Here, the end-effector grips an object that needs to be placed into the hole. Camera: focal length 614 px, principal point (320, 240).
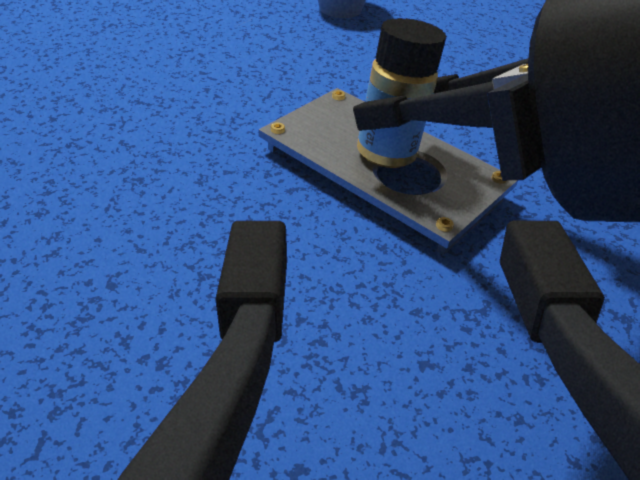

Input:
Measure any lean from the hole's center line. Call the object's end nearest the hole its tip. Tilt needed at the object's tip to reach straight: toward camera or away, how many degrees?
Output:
Away, 5°

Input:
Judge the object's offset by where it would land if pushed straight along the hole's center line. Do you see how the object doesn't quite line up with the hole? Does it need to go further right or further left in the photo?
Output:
It needs to go further right.

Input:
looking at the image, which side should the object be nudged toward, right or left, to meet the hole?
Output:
right

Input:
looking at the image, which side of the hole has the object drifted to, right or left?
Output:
left

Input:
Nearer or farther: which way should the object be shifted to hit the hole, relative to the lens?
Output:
Nearer

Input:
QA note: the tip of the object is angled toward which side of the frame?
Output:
Left

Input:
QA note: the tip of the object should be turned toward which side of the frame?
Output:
Right
